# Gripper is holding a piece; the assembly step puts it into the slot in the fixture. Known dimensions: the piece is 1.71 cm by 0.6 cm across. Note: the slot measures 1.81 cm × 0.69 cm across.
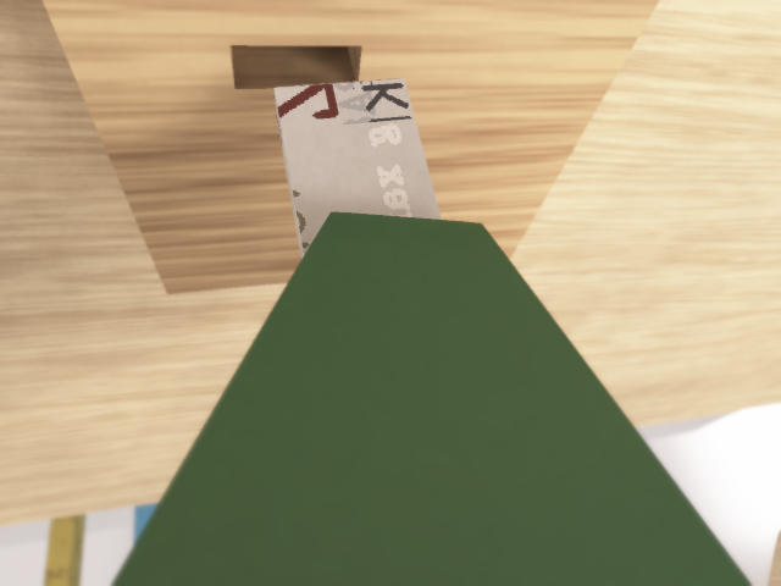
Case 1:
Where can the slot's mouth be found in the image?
[297, 67]

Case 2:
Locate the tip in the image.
[338, 94]

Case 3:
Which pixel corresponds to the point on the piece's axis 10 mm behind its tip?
[352, 158]

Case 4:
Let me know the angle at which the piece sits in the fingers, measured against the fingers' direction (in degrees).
19

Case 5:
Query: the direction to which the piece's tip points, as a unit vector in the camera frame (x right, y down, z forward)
[-0.21, -0.93, 0.29]

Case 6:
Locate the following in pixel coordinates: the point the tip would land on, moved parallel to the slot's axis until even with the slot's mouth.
[330, 59]

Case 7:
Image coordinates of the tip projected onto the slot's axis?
[303, 103]

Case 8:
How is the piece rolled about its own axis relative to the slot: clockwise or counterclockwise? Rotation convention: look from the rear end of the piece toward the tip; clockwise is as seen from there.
counterclockwise

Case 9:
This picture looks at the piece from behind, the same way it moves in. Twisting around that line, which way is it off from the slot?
Counterclockwise.

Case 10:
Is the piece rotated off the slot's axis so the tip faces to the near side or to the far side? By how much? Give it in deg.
13 deg to the near side

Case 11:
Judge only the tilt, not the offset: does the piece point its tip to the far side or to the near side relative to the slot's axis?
near side

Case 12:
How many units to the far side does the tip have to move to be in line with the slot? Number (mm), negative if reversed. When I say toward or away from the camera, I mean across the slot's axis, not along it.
0
